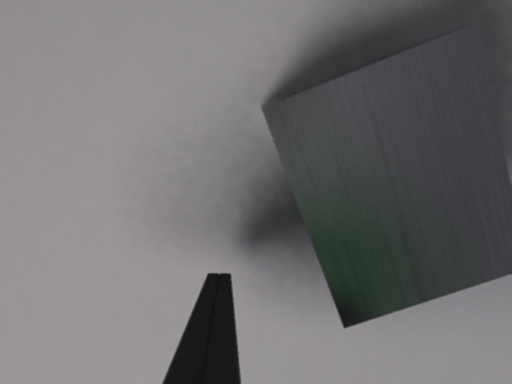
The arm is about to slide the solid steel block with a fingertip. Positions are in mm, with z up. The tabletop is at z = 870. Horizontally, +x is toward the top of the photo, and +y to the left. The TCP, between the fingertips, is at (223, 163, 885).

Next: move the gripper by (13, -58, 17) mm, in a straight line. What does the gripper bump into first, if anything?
The solid steel block
